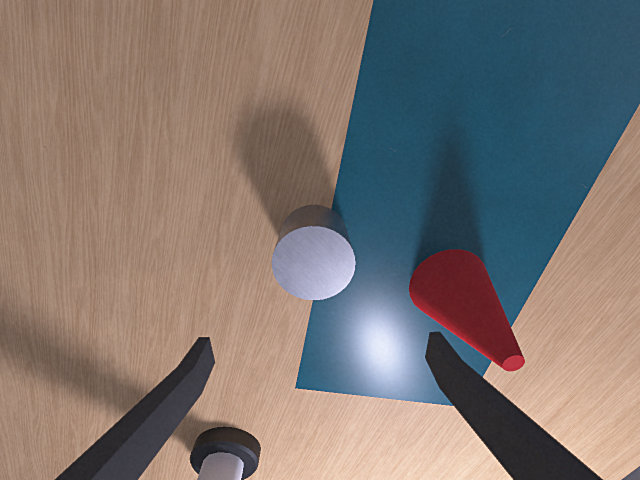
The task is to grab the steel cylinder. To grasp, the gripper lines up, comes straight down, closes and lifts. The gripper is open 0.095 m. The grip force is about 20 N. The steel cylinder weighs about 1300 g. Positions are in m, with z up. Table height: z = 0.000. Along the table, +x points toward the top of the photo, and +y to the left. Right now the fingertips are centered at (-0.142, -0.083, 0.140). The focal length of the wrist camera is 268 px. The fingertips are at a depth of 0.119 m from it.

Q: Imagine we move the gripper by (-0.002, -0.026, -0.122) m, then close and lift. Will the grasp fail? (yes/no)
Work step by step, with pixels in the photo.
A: Open fingertips: (293, 243) and (402, 241)
Their height above the table: 0.018 m
Way in: a finger hits the steel cylinder at (283, 272).
Answer: yes
